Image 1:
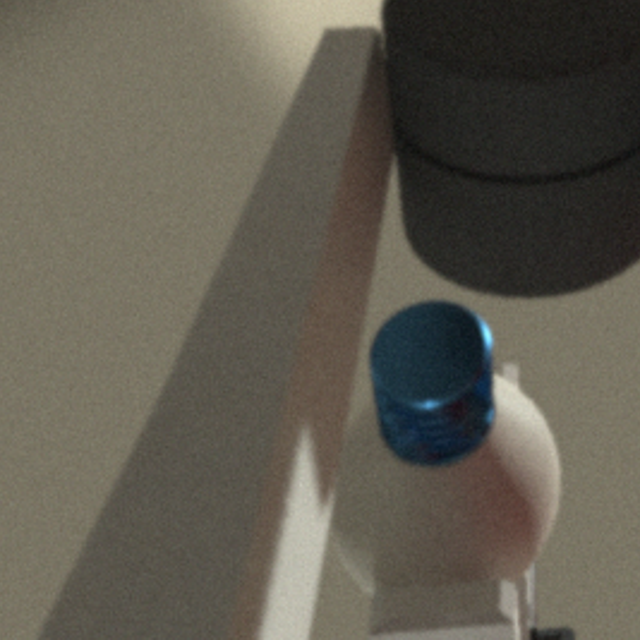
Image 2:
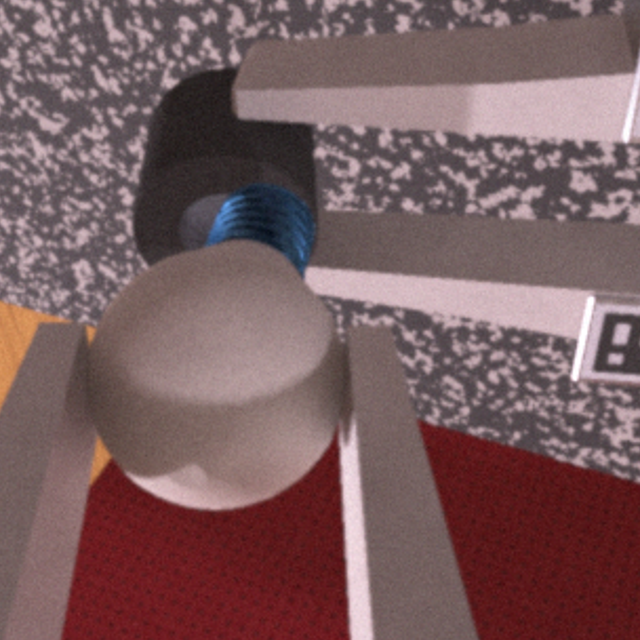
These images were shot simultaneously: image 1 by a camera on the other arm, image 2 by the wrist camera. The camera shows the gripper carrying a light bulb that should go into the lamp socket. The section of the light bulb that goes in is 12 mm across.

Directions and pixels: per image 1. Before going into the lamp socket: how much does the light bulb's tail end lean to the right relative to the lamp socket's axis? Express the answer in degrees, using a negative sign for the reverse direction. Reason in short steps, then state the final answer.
Leading end at (430, 348)
30 mm back along its center line: (447, 499)
If it were straight, that would be at (449, 543)
The difference has a component of 1.2 px to the left
At about 9.2 px/mm, that's 1.2 / 9.2 = 0.1 mm
Its tail end leans asin(0.1 / 30) = 0° that way
So: 0
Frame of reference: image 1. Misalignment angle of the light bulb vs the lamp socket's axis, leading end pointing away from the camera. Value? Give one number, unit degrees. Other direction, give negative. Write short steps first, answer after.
Leading end at (430, 348)
30 mm back along its center line: (447, 499)
If it were straight, that would be at (449, 543)
The difference has a component of 41.8 px further from the camera
At about 7.98 px/mm, that's 41.8 / 7.98 = 5.2 mm
Its tail end leans asin(5.2 / 30) = 10° that way, so its leading end points nearer to the camera
So: -10
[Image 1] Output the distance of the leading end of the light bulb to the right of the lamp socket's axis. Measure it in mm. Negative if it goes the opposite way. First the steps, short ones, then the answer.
Leading end at (430, 348), lamp socket at (536, 206)
Gap along the axis ≈ 12.0 mm
Pushed straight in, it lands at (420, 254)
Its miss has a component of 118.1 px to the left
Scale that way ≈ 10.8 px/mm
Offset = 118.1 / 10.8 = 10.9 mm
So: -10.9
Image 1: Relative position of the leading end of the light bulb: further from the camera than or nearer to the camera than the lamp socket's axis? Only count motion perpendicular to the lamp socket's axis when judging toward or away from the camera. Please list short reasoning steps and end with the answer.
Image 1: leading end at (430, 348), lamp socket at (536, 206)
Image 2: leading end at (267, 222), lamp socket at (225, 233)
Let g be the gap along the axis, d the offset away from image 1's camera, and s the offset to the right in image 1
s ≈ -10.9 mm
In image 1 it looks 12.9 mm out along the axis: 0.76 g - 0.64 d - 0.04 s = 12.9
In image 2 it looks 4.9 mm across the axis (right is positive): -1.0 d + 0.01 s = 4.9
Solving: g = 12.2 mm, d = -5.0 mm
So: nearer
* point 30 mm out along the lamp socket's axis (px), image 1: (542, 418)
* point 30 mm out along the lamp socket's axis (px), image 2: (214, 392)
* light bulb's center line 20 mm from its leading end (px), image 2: (232, 331)
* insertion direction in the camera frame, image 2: [-0.02, -0.66, 0.75]
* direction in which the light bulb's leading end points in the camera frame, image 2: [0.15, -0.64, 0.76]
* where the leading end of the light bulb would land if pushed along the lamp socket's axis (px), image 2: (268, 167)
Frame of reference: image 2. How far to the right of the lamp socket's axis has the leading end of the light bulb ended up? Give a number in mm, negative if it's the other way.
5.3
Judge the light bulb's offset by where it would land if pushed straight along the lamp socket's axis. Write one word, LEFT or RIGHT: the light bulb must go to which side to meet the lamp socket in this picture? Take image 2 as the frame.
LEFT
